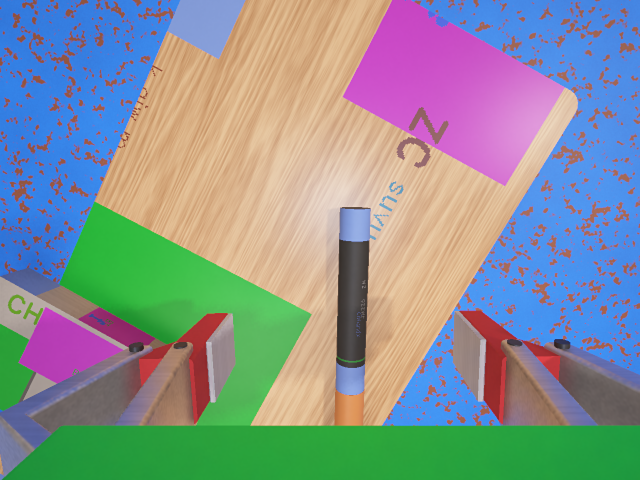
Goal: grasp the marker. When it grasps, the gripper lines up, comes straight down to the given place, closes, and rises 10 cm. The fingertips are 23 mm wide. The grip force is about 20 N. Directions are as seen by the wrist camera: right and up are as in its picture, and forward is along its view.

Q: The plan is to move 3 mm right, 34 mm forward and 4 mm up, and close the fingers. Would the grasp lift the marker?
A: No

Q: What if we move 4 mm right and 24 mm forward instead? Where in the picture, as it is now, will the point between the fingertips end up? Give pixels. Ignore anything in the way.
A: (348, 325)

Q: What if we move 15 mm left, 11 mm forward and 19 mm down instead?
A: (309, 373)

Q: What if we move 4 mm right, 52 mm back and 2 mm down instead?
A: (365, 387)

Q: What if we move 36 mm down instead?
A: (342, 420)

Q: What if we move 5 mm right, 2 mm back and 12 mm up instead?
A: (353, 309)

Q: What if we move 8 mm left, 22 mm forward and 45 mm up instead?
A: (324, 234)
